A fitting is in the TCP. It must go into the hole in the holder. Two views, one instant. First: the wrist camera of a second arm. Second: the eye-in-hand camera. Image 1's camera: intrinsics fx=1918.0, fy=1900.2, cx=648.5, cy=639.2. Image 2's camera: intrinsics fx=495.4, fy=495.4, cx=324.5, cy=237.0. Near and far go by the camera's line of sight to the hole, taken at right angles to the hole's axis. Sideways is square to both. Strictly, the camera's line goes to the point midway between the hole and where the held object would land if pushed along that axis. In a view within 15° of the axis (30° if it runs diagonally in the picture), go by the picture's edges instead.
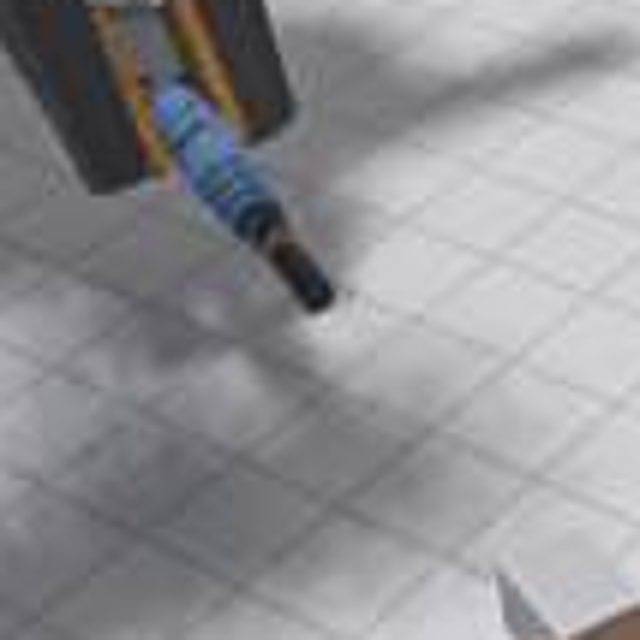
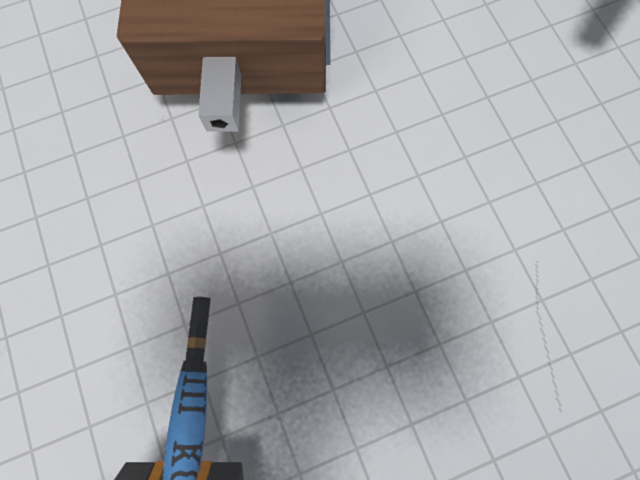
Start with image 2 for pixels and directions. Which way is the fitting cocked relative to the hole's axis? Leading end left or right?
right
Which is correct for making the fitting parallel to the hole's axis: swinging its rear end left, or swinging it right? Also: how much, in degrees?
3° right
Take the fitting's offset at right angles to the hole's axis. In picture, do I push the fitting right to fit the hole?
Yes
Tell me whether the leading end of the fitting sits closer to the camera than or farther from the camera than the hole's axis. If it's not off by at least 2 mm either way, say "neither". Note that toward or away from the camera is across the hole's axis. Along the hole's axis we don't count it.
closer
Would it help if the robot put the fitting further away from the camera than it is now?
Yes
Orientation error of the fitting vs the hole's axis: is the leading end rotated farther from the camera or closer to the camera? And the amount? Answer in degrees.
1° farther
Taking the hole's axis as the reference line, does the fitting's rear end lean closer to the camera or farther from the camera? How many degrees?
1° closer
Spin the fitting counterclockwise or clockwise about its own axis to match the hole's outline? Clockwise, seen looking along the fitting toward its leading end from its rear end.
clockwise
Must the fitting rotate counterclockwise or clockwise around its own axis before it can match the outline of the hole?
clockwise
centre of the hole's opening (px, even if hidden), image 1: [541, 576]
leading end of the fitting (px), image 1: [319, 300]
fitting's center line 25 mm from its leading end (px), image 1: [220, 171]
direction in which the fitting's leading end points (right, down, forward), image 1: [0.49, 0.63, -0.60]
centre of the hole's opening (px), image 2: [219, 123]
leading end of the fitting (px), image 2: [202, 297]
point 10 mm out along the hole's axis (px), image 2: [216, 163]
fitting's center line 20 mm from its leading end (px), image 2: [190, 401]
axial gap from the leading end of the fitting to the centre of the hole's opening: 41 mm
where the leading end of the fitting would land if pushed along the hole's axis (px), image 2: [214, 117]
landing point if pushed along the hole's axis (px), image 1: [541, 549]
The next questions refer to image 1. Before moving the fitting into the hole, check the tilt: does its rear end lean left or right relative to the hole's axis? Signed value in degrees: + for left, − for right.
-3
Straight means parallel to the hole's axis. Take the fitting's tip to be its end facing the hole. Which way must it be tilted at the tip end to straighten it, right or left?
right
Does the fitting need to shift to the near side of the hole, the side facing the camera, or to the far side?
far
